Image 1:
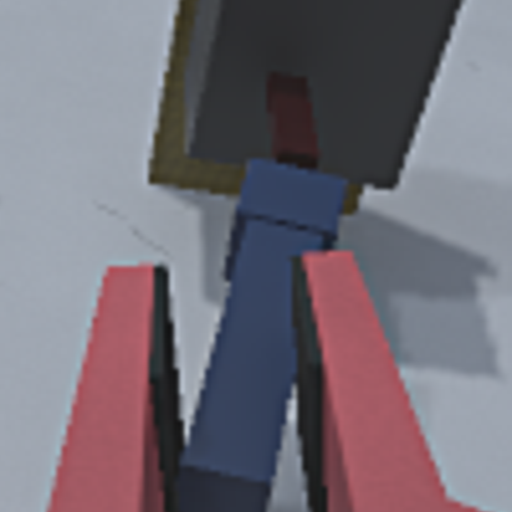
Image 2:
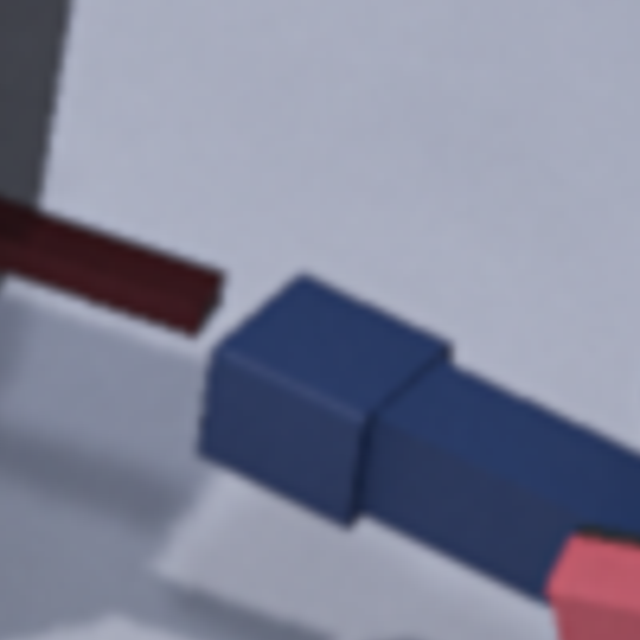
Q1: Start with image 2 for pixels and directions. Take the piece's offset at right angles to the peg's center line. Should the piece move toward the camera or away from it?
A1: toward
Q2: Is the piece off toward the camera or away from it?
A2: away
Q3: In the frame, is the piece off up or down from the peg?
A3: down
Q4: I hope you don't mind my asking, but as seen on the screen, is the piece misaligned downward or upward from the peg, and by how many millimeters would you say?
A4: Downward, 3.0 mm
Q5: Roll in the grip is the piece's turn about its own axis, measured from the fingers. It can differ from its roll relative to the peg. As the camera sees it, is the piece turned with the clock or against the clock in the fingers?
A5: with
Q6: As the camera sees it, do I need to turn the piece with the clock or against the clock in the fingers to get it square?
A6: against
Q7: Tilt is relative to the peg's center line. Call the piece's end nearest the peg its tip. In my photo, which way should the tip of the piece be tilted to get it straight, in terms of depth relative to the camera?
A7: Toward the camera
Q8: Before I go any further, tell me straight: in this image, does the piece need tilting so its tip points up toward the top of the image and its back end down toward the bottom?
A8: No
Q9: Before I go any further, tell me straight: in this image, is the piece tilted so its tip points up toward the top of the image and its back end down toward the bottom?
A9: Yes
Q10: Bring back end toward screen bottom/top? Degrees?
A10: Toward screen top, 6.6°
